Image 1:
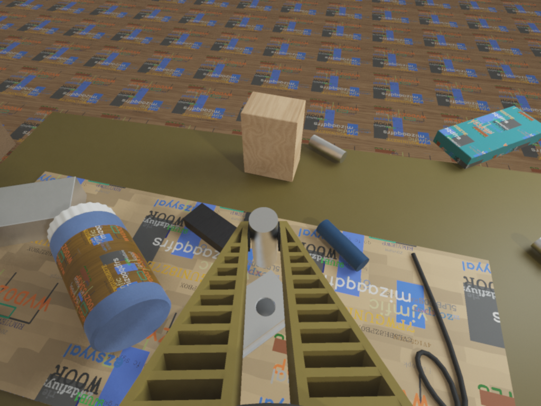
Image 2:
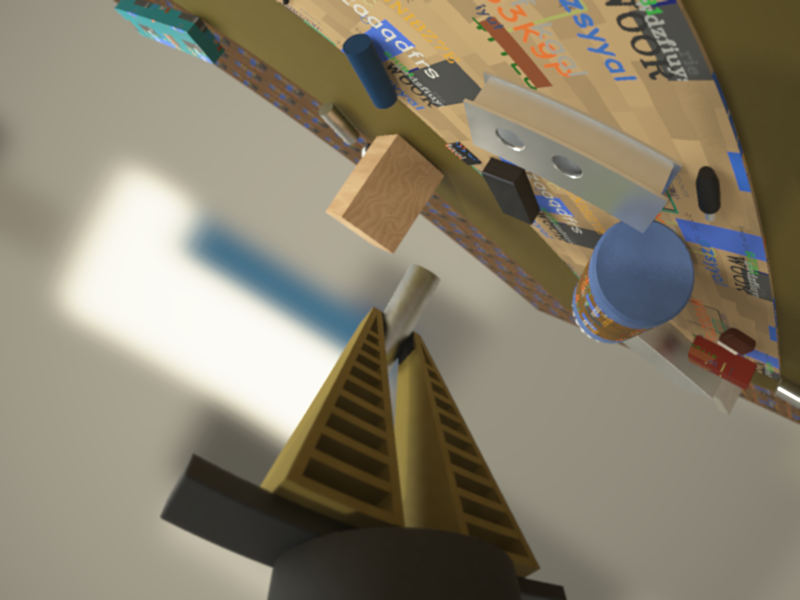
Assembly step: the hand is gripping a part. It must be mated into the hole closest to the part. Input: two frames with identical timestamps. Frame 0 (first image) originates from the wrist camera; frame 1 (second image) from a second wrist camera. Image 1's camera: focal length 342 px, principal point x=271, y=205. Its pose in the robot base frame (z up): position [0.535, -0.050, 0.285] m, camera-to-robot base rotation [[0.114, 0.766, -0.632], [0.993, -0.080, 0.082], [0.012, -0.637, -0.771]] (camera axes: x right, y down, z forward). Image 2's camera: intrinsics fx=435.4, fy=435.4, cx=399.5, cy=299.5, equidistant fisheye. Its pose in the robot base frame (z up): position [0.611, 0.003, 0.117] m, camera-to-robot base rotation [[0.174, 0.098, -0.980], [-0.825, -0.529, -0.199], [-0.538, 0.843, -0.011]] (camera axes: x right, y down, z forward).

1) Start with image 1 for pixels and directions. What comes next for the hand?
Tilt the part's tail end 7° away from the camera, pivoting on its tip. Then slide it straight in.
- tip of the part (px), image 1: x=265, y=256
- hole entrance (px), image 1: x=265, y=306
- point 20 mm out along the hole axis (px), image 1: x=265, y=295
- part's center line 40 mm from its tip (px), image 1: x=263, y=226
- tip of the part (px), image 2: x=425, y=272
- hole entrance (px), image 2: x=509, y=139
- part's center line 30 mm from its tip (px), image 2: x=392, y=331
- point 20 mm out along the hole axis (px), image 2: x=489, y=171
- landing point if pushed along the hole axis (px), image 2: x=510, y=139
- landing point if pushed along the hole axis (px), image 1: x=265, y=306
